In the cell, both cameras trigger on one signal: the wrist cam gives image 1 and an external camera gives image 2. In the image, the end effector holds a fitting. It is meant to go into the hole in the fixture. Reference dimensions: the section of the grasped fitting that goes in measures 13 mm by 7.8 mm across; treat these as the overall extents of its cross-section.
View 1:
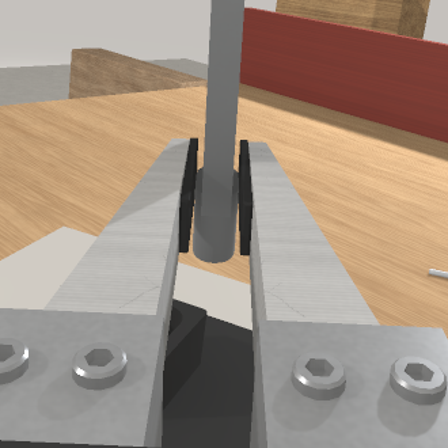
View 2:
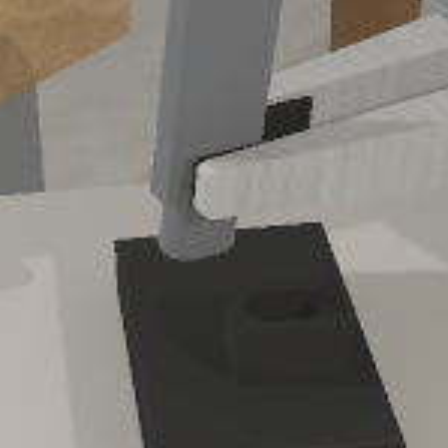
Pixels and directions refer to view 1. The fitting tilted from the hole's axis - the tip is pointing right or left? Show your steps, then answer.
Tip at x=213, y=244
30 mm back along its center line: x=222, y=93
If it were straight, that would be at x=232, y=90
The difference has a component of 10.7 px left
At about 5.69 px/mm, that's 10.7 / 5.69 = 1.9 mm
Its tail end leans asin(1.9 / 30) = 4° that way, so its tip points right
So: Right
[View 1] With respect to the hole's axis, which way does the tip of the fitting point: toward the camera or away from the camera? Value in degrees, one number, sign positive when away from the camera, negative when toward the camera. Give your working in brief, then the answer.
Tip at x=213, y=244
30 mm back along its center line: x=222, y=93
If it were straight, that would be at x=232, y=90
The difference has a component of 3.7 px toward the camera
At about 1.18 px/mm, that's 3.7 / 1.18 = 3.1 mm
Its tail end leans asin(3.1 / 30) = 6° that way, so its tip points away from the camera
So: 6
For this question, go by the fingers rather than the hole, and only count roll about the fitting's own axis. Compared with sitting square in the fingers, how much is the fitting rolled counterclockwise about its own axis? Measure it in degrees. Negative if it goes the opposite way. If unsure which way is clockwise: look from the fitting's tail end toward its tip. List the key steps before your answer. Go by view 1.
Across its tip, its midline runs from x=194, y=243 to x=233, y=246
Square in the fingers, that would run from x=194, y=243 to x=233, y=246
So it's rolled about 0°
So: 0
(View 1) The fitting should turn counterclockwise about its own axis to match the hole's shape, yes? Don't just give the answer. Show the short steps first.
Across its tip, its midline runs from x=194, y=243 to x=233, y=246
Matched to the hole, that would run from x=196, y=240 to x=231, y=250
So it's rolled about 23° counterclockwise
So: No
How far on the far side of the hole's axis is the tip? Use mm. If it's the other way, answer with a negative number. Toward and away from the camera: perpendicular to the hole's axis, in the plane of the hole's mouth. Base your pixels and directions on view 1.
11.6
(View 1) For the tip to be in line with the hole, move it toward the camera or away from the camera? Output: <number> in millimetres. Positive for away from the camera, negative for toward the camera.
-11.6
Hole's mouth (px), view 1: x=150, y=322
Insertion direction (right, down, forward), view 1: [-0.12, 0.97, 0.23]
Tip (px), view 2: x=195, y=244
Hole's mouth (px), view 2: x=287, y=304
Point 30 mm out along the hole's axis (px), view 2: x=290, y=145
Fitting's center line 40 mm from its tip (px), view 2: x=223, y=19
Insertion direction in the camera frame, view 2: [0.01, 0.82, 0.58]
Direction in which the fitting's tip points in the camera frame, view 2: [-0.11, 0.81, 0.57]
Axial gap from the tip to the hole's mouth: 10.5 mm
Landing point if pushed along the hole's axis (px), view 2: x=197, y=297
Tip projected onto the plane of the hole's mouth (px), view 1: x=207, y=295
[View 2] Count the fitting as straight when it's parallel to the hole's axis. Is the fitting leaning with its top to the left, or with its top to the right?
Top to the right
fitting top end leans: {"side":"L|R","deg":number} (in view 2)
{"side":"R","deg":7}
